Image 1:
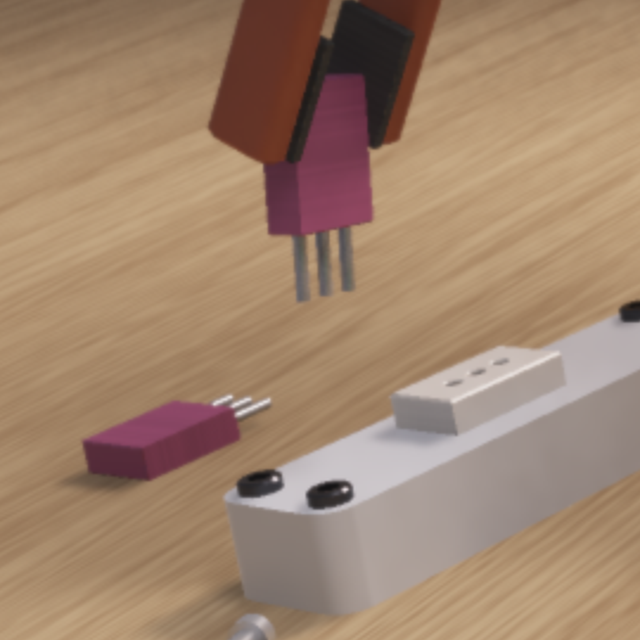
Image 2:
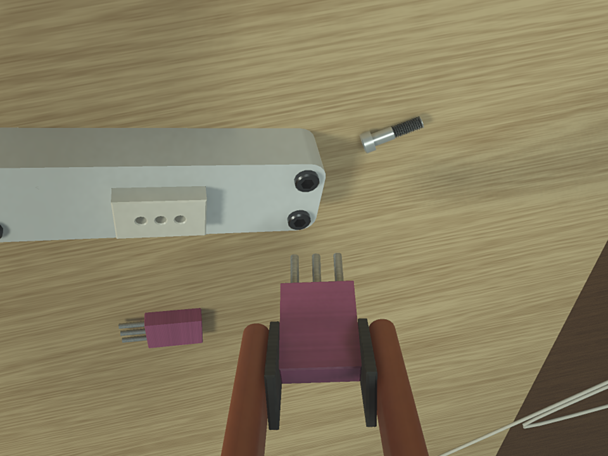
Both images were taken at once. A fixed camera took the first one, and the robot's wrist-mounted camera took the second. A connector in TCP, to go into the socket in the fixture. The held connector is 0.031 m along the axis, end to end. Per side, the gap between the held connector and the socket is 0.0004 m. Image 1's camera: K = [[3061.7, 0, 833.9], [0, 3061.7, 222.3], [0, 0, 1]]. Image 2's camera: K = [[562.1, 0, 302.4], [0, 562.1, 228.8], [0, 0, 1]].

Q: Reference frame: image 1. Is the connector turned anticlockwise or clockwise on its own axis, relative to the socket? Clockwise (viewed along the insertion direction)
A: Anticlockwise
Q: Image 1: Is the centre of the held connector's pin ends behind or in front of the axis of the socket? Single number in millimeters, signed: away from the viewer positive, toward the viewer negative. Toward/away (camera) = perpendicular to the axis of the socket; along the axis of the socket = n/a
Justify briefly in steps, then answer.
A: Image 1: tip at (326, 295), socket at (475, 372)
Image 2: tip at (316, 256), socket at (160, 220)
Let g be the gap along the axis, d the offset away from image 1's camera, and s the offset to the right in image 1
s ≈ -19.5 mm
In image 1 it looks 14.8 mm out along the axis: 0.96 g + 0.27 d + 0.01 s = 14.8
In image 2 it looks 35.5 mm across the axis (right is positive): -0.62 d - 0.78 s = 35.5
Solving: g = 24.8 mm, d = -32.7 mm
Final answer: -32.7
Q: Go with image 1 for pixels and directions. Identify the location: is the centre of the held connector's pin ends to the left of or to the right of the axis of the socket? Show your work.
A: Tip at (326, 295), socket at (475, 372)
Gap along the axis ≈ 24.7 mm
Pushed straight in, it lands at (359, 457)
Its miss has a component of 130.9 px to the left
Scale that way ≈ 6.7 px/mm
Offset = 130.9 / 6.7 = 19.5 mm
Final answer: Left
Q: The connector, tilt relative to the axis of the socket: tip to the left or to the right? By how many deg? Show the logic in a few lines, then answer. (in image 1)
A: Tip at (326, 295)
20 mm back along its center line: (316, 156)
If it were straight, that would be at (299, 161)
The difference has a component of 17.8 px to the right
At about 7.13 px/mm, that's 17.8 / 7.13 = 2.5 mm
Its back end leans asin(2.5 / 20) = 7° that way, so its tip points to the left
Final answer: Left, 7°
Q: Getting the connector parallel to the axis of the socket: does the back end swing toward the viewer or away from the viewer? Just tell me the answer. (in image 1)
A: Toward
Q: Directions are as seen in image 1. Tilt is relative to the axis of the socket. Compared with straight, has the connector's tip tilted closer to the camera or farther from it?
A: Closer to the camera.
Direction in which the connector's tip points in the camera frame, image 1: [0.05, 0.99, 0.12]
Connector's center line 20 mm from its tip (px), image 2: (318, 328)
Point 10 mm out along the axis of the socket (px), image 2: (161, 249)
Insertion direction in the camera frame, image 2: [-0.18, -0.74, 0.65]
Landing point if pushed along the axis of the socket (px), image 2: (297, 184)
